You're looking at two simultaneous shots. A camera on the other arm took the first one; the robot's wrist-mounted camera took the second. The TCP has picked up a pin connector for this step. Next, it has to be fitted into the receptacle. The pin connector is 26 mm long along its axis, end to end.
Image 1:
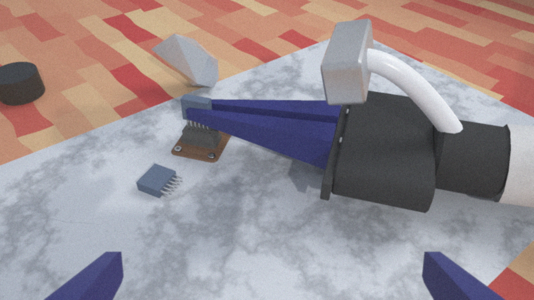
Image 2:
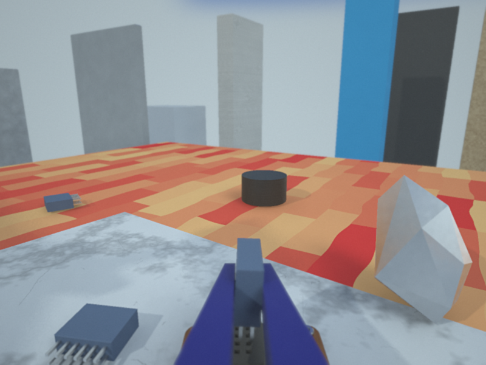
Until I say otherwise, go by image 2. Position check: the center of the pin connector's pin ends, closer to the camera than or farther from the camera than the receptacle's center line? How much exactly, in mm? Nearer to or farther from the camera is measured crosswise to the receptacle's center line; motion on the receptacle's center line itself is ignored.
farther, 1.4 mm

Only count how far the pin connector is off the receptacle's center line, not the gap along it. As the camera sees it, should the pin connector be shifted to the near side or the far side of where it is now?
the near side

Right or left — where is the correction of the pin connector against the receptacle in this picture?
Left

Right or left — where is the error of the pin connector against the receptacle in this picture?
Right
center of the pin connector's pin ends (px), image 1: (198, 125)
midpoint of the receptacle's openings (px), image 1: (200, 129)
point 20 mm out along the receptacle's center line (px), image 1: (197, 109)
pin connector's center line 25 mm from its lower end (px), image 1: (195, 99)
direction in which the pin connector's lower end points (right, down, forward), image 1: [-0.02, 0.78, 0.63]
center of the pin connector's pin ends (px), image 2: (245, 322)
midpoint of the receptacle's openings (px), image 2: (243, 331)
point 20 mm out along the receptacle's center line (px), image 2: (243, 277)
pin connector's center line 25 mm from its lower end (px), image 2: (249, 254)
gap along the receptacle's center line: 2.5 mm
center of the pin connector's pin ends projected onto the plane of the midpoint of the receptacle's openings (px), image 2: (245, 328)
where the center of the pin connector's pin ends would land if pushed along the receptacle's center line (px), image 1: (198, 128)
